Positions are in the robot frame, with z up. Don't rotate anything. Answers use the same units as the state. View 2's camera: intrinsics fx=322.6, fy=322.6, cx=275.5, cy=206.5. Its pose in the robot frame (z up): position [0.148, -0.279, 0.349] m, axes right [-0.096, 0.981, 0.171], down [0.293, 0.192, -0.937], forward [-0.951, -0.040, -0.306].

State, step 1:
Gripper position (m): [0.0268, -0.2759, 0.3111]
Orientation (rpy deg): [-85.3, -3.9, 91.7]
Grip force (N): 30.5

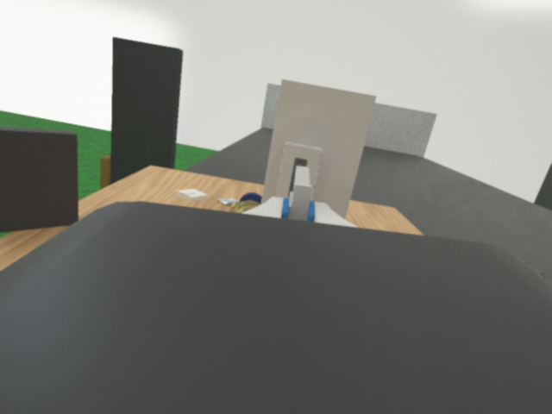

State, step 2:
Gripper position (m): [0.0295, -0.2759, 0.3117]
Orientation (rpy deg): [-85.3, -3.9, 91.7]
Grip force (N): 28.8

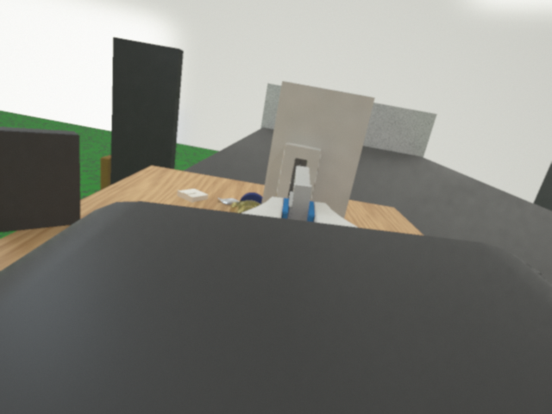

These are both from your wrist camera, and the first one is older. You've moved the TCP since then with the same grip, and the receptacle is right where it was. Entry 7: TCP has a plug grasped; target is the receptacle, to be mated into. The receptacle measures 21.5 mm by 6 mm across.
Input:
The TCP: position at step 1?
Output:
[0.0268, -0.2759, 0.3111]
